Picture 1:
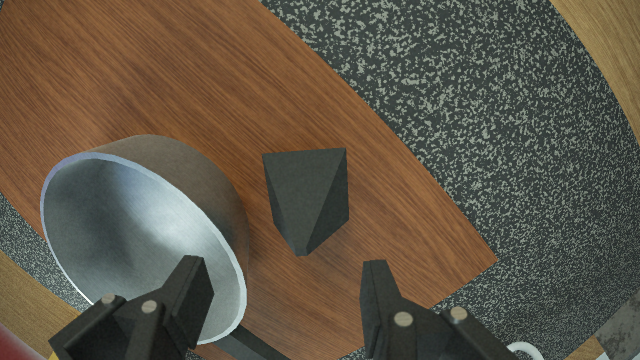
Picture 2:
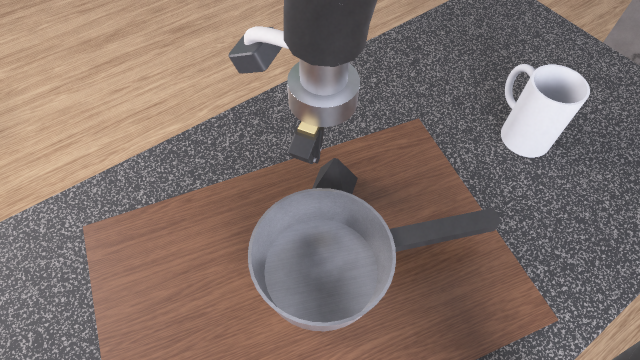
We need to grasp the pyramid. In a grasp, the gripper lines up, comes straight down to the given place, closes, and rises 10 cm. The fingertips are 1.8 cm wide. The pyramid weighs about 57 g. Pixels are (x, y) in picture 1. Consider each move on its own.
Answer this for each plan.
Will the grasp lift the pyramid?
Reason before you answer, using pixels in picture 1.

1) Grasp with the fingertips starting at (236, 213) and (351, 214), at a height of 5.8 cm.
Way in: clear.
Between the pads: nothing. They close 0.3 cm to the side of it.
Answer: No.

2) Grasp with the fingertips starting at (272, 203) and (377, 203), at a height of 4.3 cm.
Way in: clear.
The fingers overlap it by 1.6 cm from their tips.
Width at the pads: 1.9 cm
Once gripped, the pads press on it about 20° from head-on.
Weight: about 57 g
Center of mass: (305, 202), 0.7 cm horizontally from the middle of where it's gripped
The pads can hold that.
Answer: Yes.
